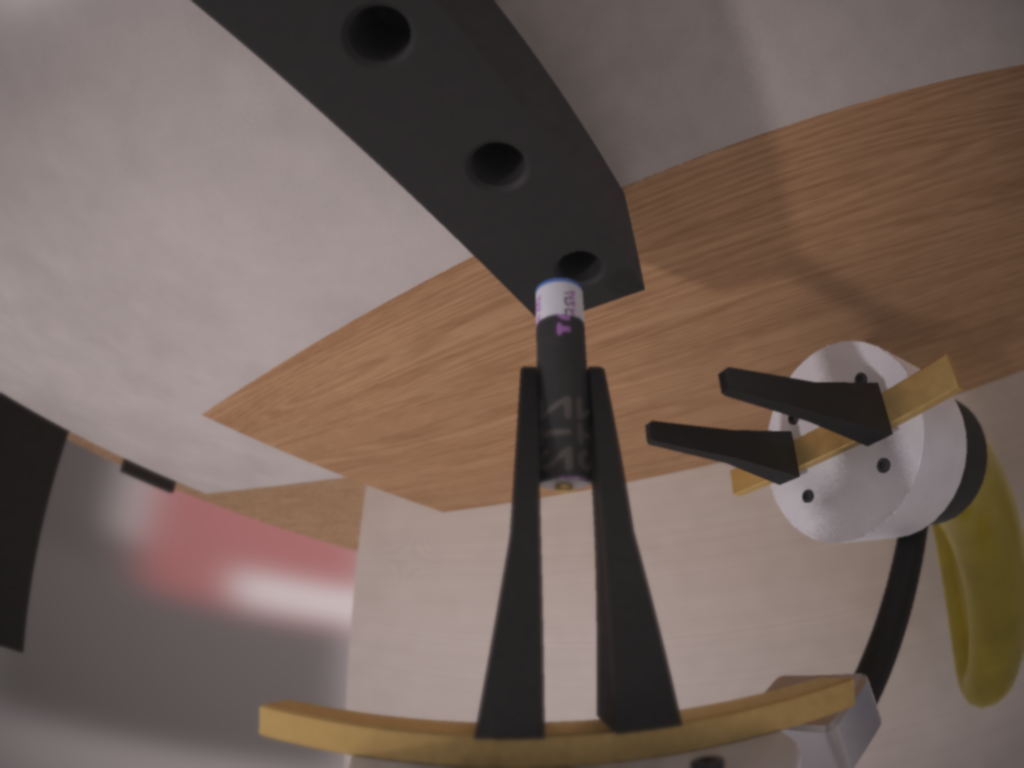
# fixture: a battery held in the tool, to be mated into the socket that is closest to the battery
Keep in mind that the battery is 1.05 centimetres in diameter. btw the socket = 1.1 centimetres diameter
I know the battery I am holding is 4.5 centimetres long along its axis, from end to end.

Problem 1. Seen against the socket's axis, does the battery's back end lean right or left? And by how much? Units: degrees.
left, 0.6 degrees
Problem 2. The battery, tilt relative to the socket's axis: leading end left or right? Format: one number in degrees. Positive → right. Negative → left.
0.6
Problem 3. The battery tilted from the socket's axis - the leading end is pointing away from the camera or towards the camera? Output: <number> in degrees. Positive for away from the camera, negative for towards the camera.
-5.2
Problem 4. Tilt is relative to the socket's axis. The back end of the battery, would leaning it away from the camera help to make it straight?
No
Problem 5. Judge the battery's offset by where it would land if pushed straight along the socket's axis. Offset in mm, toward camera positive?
4 mm
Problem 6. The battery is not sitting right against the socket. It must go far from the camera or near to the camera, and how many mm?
Far from the camera, by 4 mm.
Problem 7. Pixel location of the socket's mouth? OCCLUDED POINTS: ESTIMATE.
(579, 269)
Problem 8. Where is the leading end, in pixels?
(559, 290)
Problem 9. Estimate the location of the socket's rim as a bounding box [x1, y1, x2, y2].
[557, 254, 602, 284]
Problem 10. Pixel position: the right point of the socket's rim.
(602, 268)
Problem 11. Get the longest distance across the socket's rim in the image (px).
45 px
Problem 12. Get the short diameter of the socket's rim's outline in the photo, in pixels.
30 px
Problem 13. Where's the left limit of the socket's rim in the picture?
(557, 271)
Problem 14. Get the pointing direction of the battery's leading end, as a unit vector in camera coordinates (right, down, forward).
[0.02, -0.91, 0.41]
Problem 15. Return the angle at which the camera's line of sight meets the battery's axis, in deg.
54.2 degrees
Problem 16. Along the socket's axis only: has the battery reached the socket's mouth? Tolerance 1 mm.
no
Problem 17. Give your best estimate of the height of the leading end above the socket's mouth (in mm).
9 mm
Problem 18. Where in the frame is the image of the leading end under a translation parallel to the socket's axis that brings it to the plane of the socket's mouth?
(557, 261)
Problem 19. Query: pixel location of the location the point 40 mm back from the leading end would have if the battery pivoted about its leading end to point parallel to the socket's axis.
(565, 458)
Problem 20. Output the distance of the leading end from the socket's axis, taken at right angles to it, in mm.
6 mm
